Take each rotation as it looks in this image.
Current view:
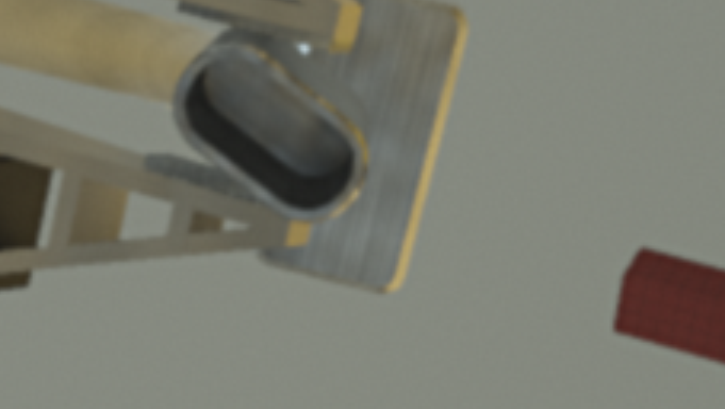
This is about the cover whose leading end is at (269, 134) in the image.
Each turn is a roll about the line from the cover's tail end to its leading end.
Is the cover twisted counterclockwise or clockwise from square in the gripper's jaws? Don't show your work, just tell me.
clockwise
